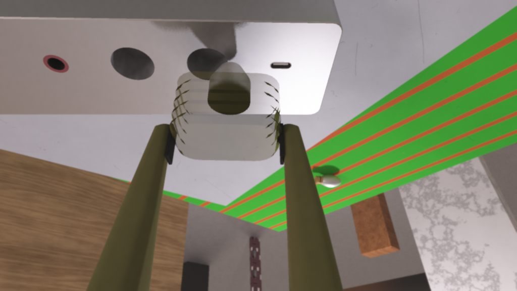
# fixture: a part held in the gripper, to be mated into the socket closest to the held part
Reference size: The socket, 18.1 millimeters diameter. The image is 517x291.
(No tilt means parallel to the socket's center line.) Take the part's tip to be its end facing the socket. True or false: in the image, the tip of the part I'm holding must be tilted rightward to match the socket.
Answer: False
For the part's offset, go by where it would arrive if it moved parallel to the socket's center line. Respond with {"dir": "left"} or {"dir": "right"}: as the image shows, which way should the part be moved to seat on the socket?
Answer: {"dir": "left"}
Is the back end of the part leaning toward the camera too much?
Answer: No
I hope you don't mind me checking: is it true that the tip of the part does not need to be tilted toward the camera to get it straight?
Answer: Yes
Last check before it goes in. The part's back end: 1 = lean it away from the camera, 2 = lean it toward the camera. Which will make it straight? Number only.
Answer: 2
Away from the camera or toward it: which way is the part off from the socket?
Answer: toward
